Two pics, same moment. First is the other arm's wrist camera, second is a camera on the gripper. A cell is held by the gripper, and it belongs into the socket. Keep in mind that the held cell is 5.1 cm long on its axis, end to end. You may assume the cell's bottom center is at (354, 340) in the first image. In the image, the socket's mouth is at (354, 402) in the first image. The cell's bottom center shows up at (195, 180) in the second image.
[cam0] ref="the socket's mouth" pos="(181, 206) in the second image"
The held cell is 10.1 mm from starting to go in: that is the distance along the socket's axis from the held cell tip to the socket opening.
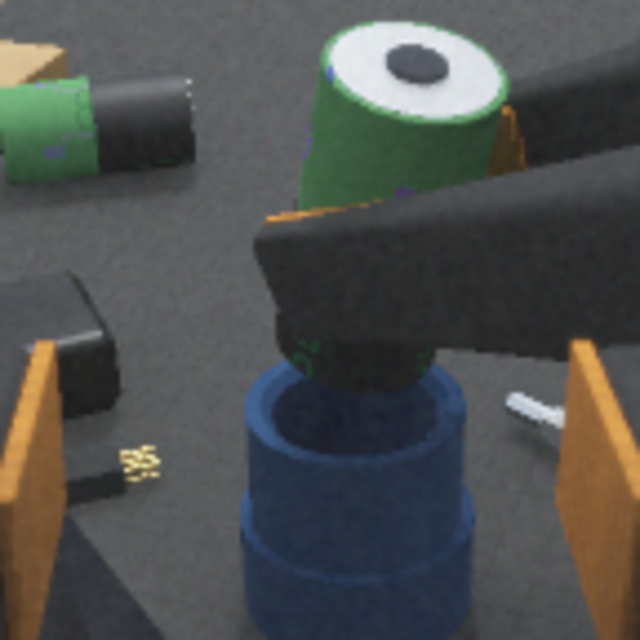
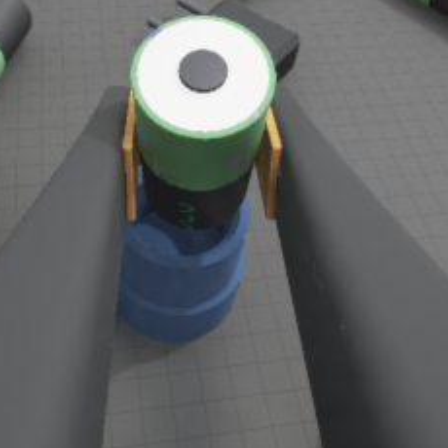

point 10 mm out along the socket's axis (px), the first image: (353, 349)
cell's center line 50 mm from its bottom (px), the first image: (415, 68)
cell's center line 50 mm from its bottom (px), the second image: (203, 72)
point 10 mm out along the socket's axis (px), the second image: (184, 183)
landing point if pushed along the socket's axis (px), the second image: (191, 203)
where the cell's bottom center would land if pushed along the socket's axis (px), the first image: (355, 393)
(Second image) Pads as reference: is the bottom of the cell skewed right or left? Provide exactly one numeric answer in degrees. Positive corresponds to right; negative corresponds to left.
0
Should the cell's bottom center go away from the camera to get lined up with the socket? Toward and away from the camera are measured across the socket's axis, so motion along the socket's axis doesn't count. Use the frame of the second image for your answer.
no
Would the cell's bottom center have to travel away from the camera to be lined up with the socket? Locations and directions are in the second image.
no
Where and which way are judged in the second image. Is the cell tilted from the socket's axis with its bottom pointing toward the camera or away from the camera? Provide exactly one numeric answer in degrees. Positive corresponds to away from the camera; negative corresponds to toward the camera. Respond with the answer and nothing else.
14
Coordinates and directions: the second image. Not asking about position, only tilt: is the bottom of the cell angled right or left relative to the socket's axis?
right
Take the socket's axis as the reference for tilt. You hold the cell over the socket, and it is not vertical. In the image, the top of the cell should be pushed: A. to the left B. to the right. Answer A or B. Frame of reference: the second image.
B
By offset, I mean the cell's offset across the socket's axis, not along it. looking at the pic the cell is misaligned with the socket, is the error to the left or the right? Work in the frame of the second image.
to the right
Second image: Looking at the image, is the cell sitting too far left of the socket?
No
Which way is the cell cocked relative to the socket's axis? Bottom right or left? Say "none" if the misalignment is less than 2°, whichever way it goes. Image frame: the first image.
left
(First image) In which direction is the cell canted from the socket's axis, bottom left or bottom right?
left
